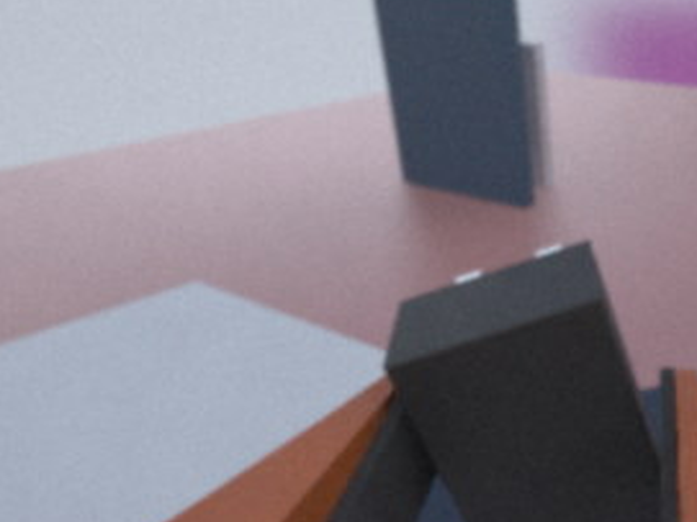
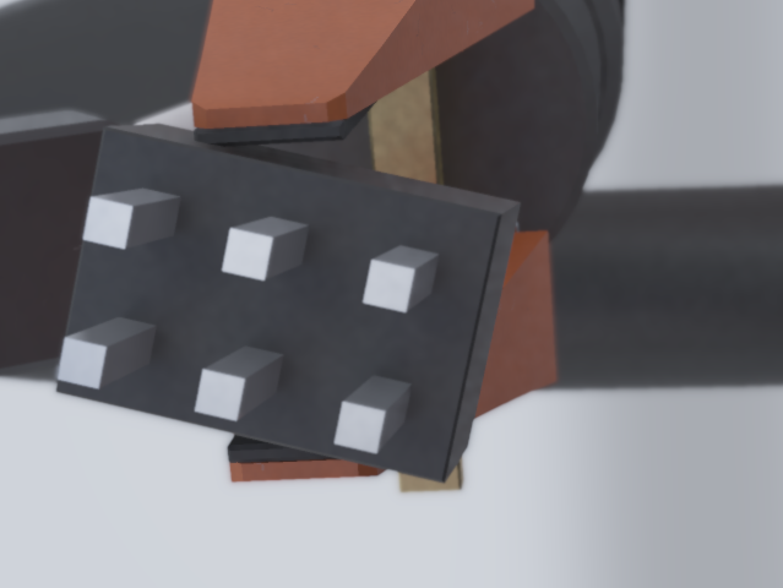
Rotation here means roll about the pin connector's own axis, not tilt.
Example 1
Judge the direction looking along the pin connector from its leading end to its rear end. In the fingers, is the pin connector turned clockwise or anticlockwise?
Clockwise
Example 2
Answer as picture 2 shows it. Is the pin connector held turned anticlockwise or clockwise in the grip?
Clockwise
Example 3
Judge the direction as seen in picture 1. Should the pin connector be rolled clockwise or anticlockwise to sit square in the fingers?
Clockwise
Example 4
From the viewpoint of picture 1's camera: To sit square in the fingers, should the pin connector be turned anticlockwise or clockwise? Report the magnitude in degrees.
Clockwise, 14.9°
